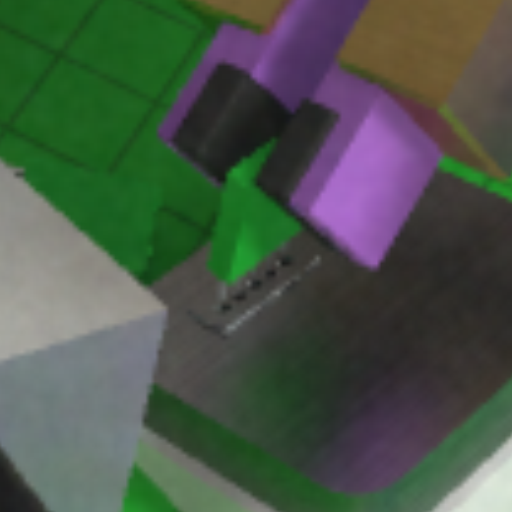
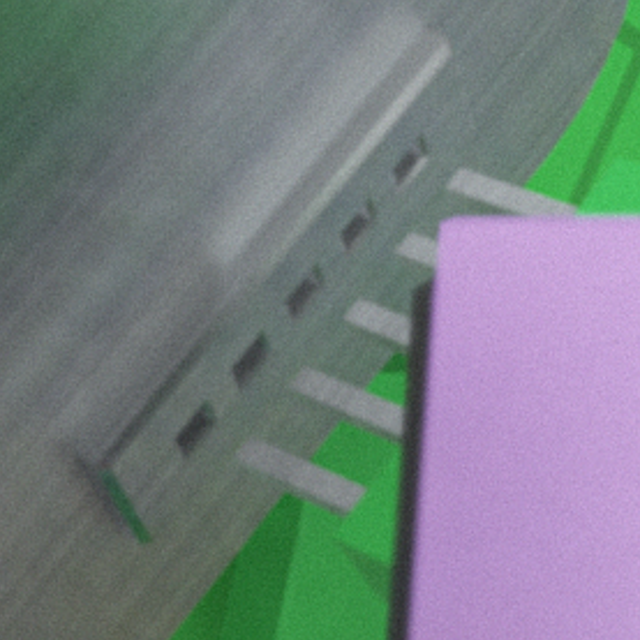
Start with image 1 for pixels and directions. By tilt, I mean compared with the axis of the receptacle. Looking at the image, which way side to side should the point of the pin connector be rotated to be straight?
Right
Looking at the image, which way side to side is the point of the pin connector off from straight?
Left
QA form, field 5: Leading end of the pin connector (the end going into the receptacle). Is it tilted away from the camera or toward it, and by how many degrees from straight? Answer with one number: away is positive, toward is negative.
17°
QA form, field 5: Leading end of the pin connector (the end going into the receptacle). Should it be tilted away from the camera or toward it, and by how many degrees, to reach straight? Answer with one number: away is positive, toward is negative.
-17°
